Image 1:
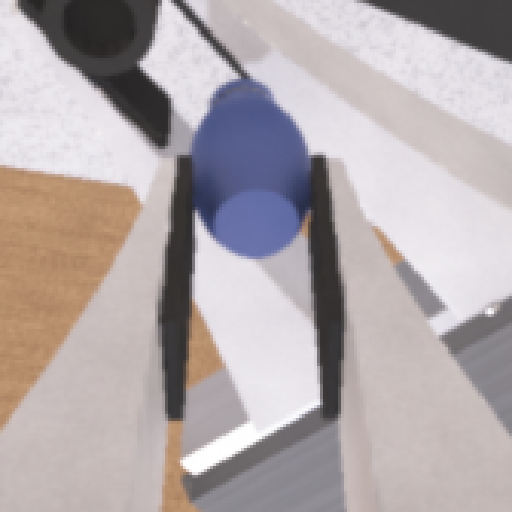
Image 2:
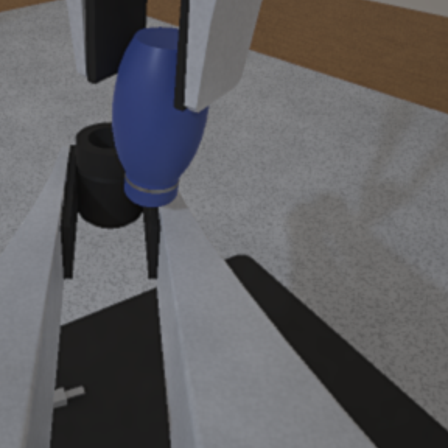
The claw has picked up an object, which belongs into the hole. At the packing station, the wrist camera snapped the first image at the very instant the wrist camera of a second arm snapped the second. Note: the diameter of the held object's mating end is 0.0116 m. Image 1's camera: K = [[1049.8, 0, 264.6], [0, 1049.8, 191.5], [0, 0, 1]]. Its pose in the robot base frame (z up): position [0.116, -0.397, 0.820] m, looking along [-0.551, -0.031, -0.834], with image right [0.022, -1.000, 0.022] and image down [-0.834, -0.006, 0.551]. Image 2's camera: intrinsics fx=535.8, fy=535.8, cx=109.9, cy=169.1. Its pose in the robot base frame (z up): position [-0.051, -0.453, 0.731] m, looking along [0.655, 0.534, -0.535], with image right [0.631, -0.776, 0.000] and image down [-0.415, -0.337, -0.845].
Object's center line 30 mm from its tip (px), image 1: (254,205)
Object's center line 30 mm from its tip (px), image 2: (164,62)
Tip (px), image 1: (242,107)

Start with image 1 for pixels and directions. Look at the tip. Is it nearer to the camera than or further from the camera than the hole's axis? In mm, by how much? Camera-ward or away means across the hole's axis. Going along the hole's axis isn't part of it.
Further, 11 mm

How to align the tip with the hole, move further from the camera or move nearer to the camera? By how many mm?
Nearer, 11 mm

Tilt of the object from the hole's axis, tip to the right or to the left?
Left

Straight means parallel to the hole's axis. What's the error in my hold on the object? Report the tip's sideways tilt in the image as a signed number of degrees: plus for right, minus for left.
-3°
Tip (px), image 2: (150,191)
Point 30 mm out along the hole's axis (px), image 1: (73,113)
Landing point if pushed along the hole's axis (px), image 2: (150,193)
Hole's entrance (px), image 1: (99,24)
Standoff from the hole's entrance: 0 mm
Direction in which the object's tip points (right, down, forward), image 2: [-0.05, 0.83, 0.55]
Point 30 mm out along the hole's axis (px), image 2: (110,23)
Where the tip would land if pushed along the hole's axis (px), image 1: (242,106)
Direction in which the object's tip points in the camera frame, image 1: [-0.07, -0.54, 0.84]
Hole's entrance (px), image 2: (110,137)

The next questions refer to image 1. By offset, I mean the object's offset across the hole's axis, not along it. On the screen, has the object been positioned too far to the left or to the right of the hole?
It has been positioned too far to the right.

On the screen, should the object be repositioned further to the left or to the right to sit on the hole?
It should be repositioned further to the left.

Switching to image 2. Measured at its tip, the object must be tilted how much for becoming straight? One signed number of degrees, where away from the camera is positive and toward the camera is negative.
-2°

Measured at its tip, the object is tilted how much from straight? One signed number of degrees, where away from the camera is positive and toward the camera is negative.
+2°
